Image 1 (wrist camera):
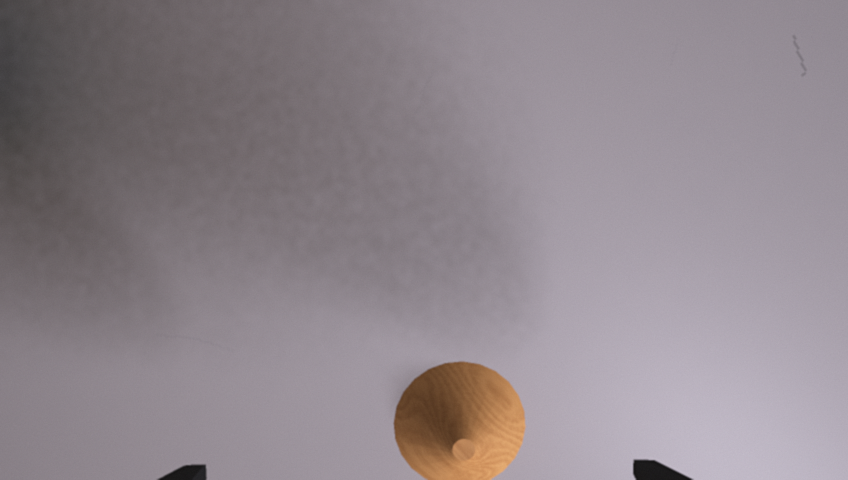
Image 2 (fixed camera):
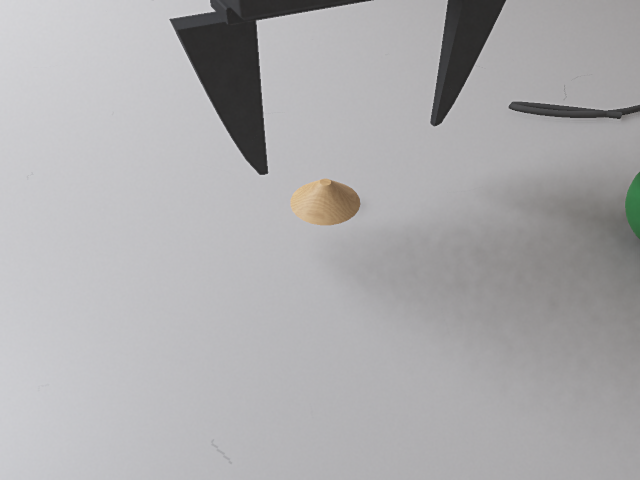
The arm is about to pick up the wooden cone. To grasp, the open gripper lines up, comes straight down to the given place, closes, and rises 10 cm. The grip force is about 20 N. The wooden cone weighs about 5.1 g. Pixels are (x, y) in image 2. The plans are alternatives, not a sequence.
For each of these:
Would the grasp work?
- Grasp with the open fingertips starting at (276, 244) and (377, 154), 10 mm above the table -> No.
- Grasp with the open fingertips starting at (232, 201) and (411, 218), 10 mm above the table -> No.
